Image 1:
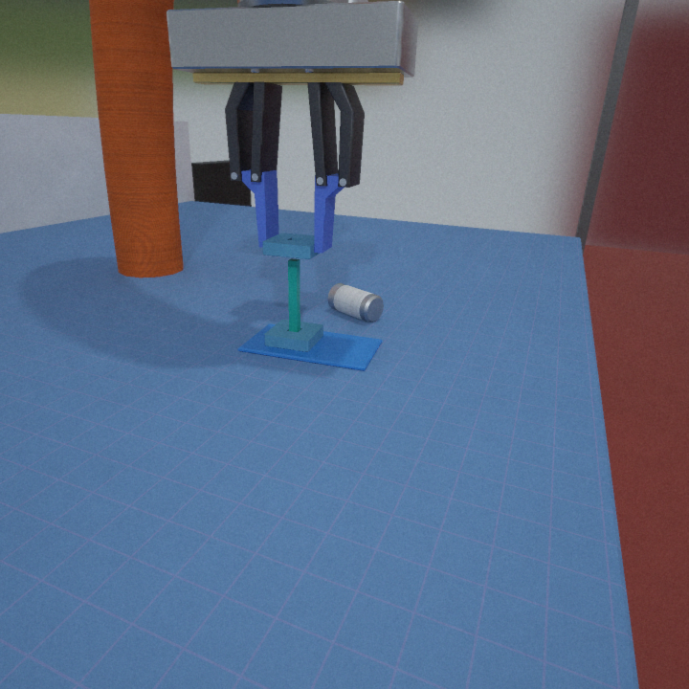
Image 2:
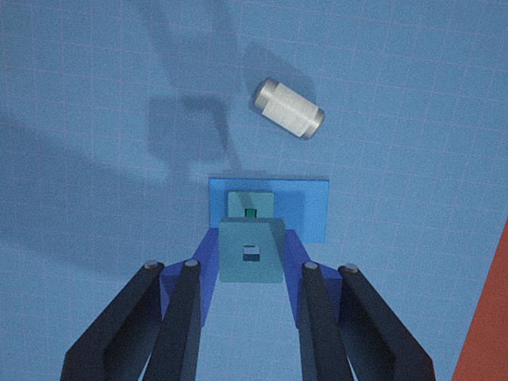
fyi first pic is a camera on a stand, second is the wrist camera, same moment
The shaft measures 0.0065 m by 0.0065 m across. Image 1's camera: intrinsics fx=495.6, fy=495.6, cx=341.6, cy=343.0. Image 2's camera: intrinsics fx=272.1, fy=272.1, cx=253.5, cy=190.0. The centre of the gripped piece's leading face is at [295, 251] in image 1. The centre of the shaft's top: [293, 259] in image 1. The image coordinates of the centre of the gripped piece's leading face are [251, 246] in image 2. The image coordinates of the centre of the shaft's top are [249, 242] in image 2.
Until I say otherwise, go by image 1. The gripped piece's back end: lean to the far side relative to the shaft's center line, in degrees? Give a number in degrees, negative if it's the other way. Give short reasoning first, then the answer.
If it were straight, the gripped piece would be seen about 77° from end-on
It's seen about 77° from end-on
Its back end leans 77 - 77 = 0°
So: 0
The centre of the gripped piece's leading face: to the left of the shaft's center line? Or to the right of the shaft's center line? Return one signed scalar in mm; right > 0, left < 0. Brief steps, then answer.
Leading end at [295, 251], shaft at [293, 259]
Gap along the axis ≈ 5.9 mm
Pushed straight on, it lands at [295, 260]
Its miss has a component of 1.5 px right
Scale that way ≈ 1.42 px/mm
Offset = 1.5 / 1.42 = 1.1 mm
So: 1.1
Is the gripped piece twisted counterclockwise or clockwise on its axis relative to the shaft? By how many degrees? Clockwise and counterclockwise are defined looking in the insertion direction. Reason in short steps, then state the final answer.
Across its leading end, its midline runs from [272, 249] to [318, 254]
Matched to the shaft, that would run from [272, 249] to [318, 254]
So it's rolled about 0°
So: 0°
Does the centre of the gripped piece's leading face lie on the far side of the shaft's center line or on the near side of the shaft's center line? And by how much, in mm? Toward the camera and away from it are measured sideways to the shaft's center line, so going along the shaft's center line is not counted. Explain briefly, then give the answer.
Image 1: leading end at [295, 251], shaft at [293, 259]
Image 2: leading end at [251, 246], shaft at [249, 242]
Let g be the gap along the axis, d the offset away from image 1's camera, and s the offset to the right in image 1
s ≈ 1.1 mm
In image 1 it looks 5.6 mm out along the axis: 0.97 g + 0.24 d = 5.6
In image 2 it looks 2.4 mm out along the axis: 0.4 g - 0.84 d - 0.36 s = 2.4
Solving: g = 5.9 mm, d = -0.5 mm
So: Near side, 0.5 mm
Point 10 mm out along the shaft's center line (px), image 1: [293, 245]
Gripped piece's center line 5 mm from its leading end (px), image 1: [295, 244]
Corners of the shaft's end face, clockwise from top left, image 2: [244, 236], [255, 237], [255, 247], [244, 247]
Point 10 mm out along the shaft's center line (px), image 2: [249, 249]
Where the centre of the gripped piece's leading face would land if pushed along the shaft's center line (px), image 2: [251, 242]
